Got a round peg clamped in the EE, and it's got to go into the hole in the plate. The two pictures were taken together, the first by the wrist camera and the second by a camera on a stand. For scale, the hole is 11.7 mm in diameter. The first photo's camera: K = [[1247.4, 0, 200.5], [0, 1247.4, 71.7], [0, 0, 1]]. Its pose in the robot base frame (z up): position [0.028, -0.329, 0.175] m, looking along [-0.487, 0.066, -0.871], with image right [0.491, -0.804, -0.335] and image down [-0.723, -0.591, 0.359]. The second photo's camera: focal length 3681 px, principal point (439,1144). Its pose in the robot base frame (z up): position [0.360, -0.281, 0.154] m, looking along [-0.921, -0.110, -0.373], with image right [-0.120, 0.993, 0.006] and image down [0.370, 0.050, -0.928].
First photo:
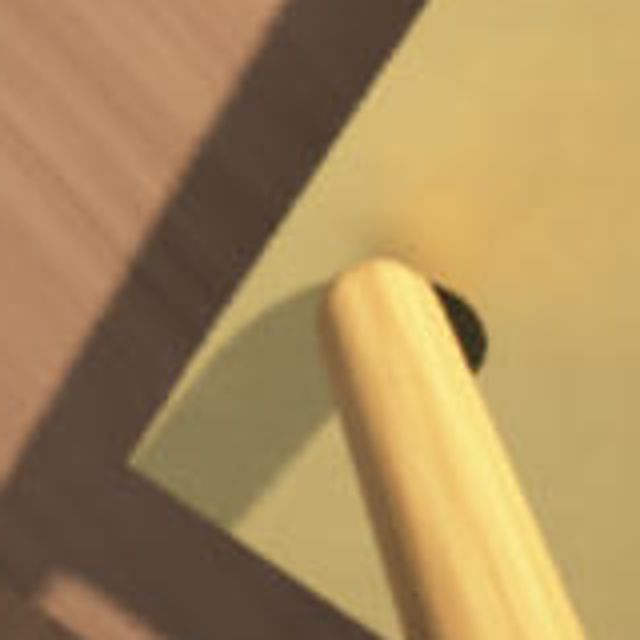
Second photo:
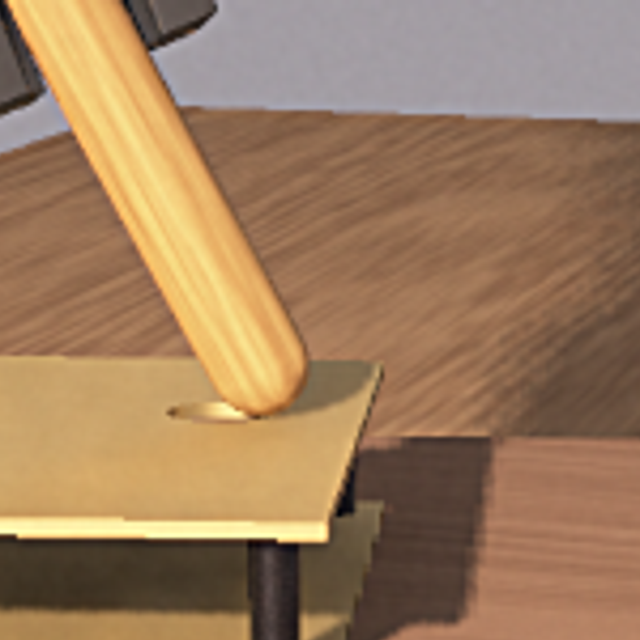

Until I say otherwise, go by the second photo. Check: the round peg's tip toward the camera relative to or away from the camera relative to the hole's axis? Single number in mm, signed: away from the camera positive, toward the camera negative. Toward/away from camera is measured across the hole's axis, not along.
-2.6

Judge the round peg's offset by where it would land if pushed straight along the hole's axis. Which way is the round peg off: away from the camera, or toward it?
toward

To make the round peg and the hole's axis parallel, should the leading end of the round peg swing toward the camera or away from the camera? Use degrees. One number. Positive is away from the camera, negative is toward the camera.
-2

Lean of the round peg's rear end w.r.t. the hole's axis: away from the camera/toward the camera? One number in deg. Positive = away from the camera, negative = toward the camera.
-2

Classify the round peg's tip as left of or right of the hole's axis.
Right

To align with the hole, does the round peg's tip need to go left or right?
Left

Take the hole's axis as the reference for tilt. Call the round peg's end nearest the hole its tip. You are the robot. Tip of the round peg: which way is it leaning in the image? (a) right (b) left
a

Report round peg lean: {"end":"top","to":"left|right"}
{"end":"top","to":"left"}

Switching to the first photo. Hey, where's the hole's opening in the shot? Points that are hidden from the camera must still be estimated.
(421,337)

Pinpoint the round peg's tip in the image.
(363,284)

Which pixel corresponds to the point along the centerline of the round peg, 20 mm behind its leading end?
(426,457)

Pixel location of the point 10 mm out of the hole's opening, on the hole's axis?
(399,403)

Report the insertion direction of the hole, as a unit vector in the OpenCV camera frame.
[0.34, -0.36, 0.87]

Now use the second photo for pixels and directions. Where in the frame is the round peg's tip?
(283,408)

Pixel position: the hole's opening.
(220,411)

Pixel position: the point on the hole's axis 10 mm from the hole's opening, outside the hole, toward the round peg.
(219,319)

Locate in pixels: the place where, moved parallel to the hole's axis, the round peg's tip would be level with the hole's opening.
(283,416)

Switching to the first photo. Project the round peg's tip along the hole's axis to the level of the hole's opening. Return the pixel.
(365,279)

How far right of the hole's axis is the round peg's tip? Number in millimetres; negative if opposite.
-6.3
